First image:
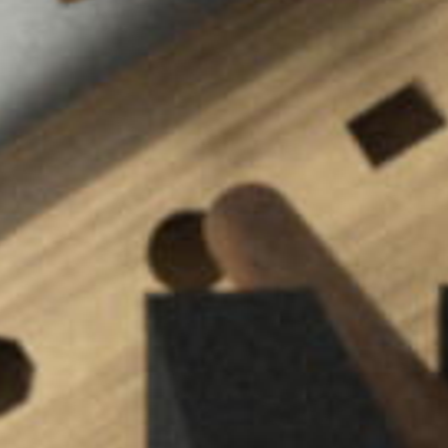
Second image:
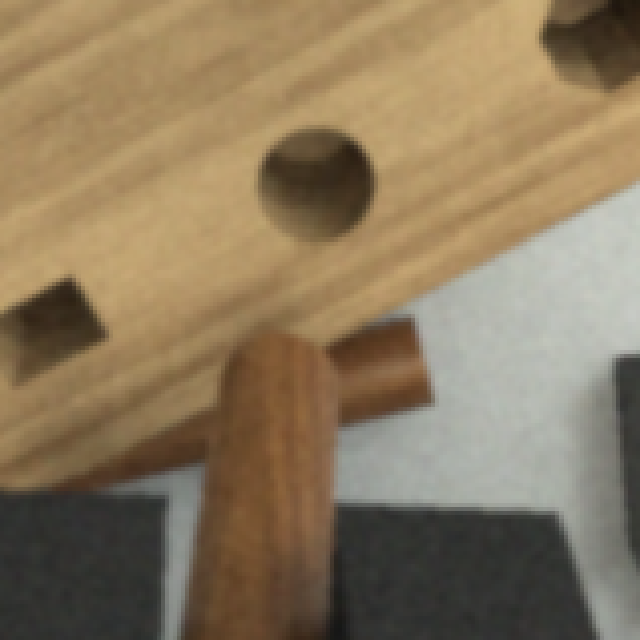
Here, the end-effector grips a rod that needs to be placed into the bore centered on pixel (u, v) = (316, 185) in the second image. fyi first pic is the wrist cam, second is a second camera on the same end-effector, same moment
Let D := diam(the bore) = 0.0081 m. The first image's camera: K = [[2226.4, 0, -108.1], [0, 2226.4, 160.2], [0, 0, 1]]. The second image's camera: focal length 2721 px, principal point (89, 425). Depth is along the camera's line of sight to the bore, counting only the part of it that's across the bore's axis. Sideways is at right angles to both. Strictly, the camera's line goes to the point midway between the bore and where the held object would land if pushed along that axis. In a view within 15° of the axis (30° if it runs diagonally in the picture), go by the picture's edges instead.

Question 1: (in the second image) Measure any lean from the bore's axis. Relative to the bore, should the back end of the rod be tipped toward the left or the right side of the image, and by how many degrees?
Toward the right side, 3 degrees

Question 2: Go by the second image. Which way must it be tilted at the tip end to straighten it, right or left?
left

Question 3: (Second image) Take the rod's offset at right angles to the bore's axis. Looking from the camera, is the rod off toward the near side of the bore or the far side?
Far side

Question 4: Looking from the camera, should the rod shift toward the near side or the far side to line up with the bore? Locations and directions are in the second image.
Near side

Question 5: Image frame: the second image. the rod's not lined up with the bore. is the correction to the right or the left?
to the right

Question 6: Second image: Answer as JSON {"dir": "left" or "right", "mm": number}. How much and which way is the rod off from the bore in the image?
{"dir": "left", "mm": 3.8}
